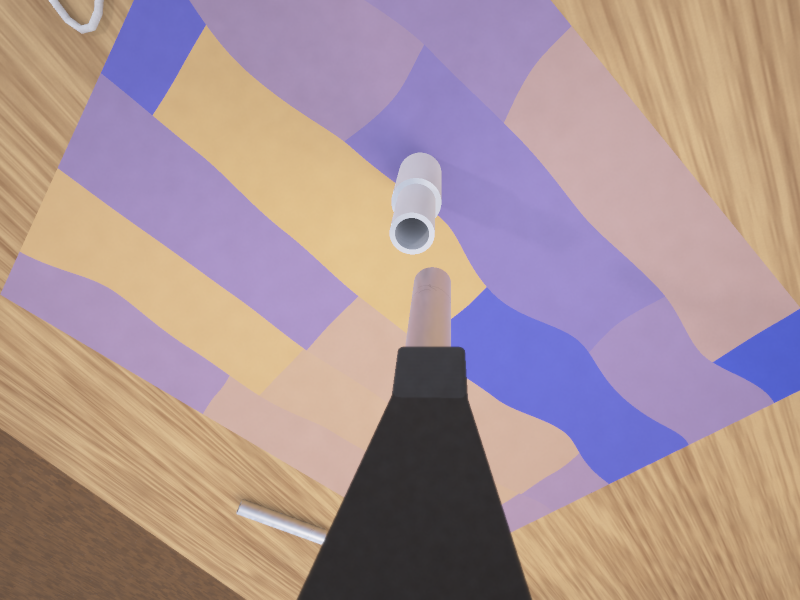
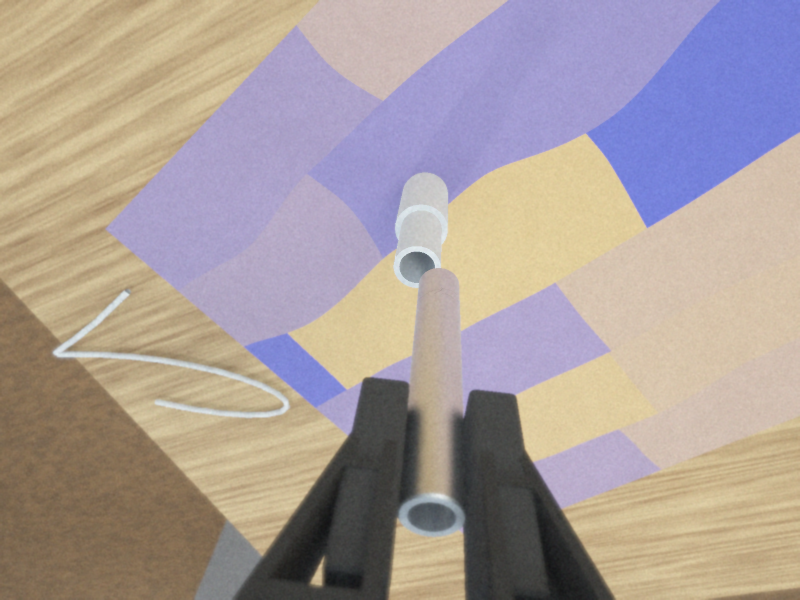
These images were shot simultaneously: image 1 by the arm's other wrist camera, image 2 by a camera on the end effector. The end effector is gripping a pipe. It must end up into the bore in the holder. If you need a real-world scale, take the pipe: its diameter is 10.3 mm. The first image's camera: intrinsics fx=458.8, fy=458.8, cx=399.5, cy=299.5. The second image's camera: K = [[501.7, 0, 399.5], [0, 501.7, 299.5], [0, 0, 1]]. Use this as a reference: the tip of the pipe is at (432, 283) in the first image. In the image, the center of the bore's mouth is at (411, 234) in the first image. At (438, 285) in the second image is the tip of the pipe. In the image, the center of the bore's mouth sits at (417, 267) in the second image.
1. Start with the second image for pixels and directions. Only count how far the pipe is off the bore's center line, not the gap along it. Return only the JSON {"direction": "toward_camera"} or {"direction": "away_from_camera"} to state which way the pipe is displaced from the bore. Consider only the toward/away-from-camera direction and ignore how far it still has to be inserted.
{"direction": "toward_camera"}

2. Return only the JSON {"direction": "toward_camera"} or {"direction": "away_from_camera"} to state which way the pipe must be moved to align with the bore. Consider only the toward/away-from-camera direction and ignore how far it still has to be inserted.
{"direction": "away_from_camera"}

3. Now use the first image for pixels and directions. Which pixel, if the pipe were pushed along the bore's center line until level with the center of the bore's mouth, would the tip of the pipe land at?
(433, 251)

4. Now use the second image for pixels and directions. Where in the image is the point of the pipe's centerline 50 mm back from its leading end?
(434, 437)

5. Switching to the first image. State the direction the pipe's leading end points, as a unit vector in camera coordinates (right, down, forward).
[0.09, -0.53, 0.84]

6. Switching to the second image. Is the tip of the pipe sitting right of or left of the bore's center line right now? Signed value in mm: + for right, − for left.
6.3

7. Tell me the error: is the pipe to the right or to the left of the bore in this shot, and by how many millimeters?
To the right, 6.3 millimeters

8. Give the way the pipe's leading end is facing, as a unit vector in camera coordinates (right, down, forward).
[0.08, -0.54, 0.84]

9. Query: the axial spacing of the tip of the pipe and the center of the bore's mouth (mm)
20.2 mm

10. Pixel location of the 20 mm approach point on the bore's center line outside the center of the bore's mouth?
(413, 303)

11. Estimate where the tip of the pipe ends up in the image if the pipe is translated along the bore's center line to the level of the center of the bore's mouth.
(440, 250)

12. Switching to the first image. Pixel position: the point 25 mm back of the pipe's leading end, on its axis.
(428, 338)

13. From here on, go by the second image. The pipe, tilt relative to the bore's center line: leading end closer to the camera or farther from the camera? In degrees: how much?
closer, 1°

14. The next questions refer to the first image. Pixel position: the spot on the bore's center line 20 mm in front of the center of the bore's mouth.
(407, 264)

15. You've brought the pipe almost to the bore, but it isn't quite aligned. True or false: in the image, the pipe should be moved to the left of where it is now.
True

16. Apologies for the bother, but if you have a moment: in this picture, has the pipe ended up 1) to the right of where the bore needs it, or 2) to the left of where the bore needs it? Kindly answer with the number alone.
1
